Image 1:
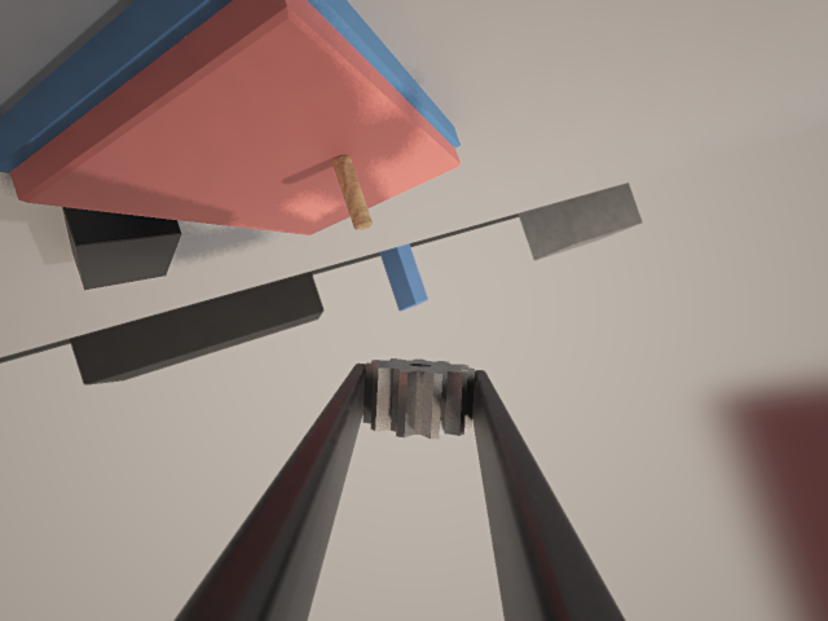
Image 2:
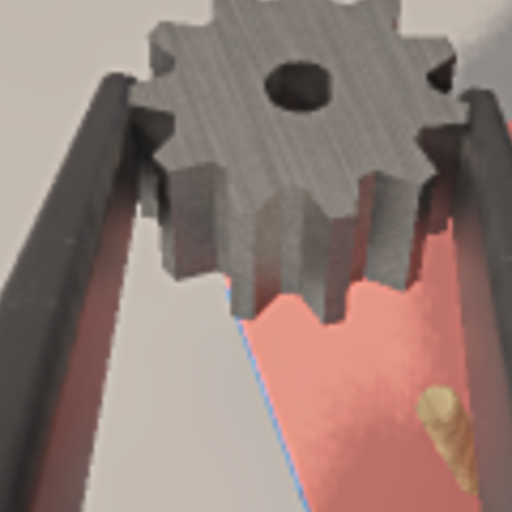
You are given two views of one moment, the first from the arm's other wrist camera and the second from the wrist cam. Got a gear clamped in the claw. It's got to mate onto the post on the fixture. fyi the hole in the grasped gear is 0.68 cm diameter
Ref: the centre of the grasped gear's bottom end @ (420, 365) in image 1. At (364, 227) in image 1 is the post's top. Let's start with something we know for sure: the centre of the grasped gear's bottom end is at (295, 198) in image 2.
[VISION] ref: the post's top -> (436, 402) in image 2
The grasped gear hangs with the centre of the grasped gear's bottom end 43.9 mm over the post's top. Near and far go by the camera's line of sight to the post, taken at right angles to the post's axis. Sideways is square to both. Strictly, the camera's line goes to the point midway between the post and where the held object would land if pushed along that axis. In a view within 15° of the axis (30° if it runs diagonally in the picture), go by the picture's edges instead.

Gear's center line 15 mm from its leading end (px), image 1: (417, 415)
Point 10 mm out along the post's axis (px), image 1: (374, 259)
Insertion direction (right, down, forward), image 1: [-0.32, -0.95, 0.02]
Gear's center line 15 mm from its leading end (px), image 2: (299, 101)
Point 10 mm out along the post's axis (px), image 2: (414, 363)
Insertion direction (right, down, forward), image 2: [0.32, 0.58, 0.75]
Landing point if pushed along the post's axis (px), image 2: (415, 400)
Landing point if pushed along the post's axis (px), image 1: (373, 225)

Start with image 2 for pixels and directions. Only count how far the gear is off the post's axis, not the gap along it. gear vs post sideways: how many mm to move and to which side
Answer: 2.2 mm, right

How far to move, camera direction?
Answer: 1.9 mm toward the camera.

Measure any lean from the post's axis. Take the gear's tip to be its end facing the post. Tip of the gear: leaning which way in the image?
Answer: Left

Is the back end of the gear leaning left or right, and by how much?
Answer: Right, 19.9°
